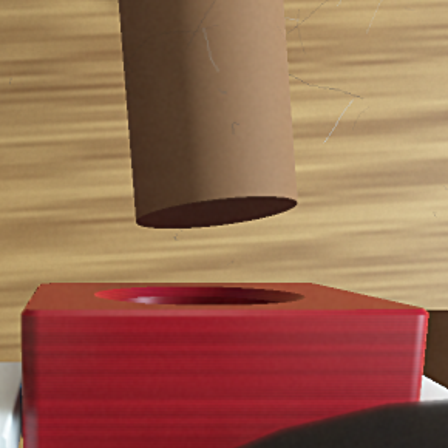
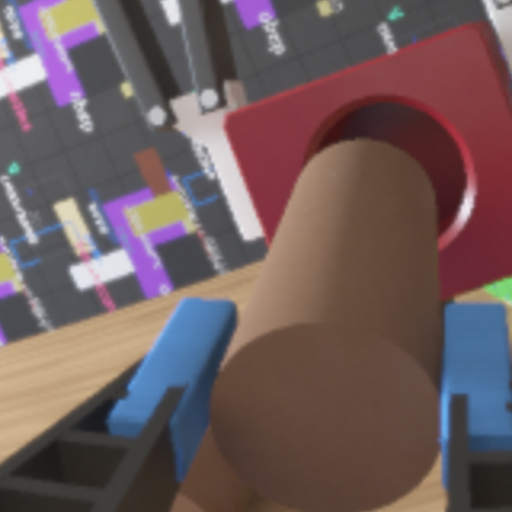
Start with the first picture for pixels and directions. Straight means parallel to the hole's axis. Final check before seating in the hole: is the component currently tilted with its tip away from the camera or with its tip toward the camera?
It is tilted with its tip 8° toward the camera.
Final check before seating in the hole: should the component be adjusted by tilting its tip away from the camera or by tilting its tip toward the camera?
It should be adjusted by tilting its tip 8° away from the camera.
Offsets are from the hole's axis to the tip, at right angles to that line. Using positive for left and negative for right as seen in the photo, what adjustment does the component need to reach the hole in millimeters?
+2.8 mm
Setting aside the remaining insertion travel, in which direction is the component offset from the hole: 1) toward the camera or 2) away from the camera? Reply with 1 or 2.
2
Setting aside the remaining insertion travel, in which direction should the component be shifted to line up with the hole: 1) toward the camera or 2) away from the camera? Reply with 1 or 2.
1
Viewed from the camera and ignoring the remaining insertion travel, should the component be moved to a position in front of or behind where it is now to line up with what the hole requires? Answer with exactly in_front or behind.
in_front
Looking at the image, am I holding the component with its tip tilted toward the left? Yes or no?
No
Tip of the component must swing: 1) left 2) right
1
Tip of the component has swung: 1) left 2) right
2
